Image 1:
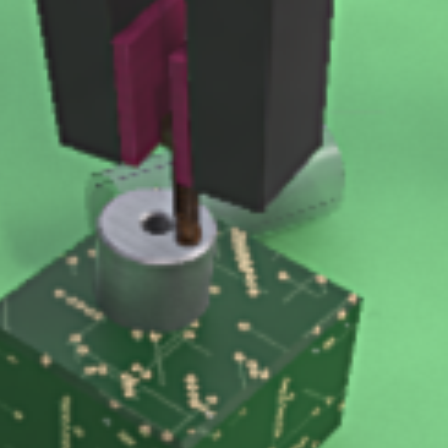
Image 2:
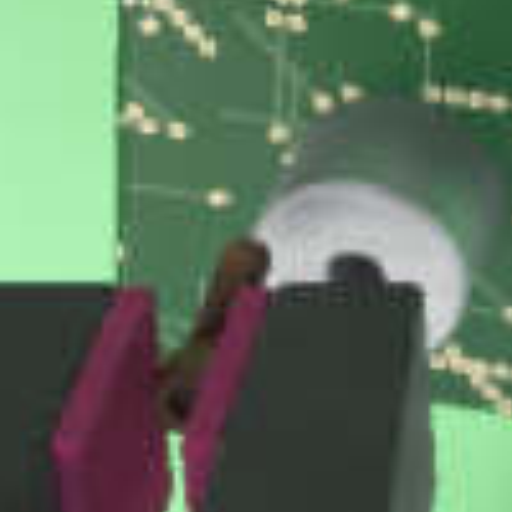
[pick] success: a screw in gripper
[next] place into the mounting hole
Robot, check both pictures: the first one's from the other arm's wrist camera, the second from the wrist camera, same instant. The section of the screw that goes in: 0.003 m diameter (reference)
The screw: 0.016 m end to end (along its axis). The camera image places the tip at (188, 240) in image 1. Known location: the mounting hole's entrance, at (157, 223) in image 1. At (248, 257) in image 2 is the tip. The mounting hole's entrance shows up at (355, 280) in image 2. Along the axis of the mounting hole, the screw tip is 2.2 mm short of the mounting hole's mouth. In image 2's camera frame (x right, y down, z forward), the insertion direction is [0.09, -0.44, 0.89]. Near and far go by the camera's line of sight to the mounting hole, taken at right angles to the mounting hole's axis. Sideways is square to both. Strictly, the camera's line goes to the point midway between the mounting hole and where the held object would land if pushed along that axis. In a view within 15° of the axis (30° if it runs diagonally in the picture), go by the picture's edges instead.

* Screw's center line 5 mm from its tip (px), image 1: (186, 204)
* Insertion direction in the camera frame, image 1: [-0.03, 0.75, 0.66]
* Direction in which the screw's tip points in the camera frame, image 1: [0.08, 0.75, 0.66]
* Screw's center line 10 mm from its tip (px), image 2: (214, 345)
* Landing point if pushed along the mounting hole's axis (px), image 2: (258, 237)
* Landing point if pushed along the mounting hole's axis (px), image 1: (186, 255)
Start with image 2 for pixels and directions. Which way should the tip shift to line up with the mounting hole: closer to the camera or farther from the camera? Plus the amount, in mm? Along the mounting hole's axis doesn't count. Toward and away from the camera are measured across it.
0.1 mm farther
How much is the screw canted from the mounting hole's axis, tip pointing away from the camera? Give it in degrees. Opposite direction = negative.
5
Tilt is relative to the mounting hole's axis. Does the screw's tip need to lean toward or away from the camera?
It needs to lean toward the camera.
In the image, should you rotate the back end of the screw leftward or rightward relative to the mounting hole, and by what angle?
Leftward, 3°
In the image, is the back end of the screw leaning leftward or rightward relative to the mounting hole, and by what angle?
Rightward, 3°
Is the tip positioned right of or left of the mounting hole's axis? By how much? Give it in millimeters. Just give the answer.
6.3 mm left
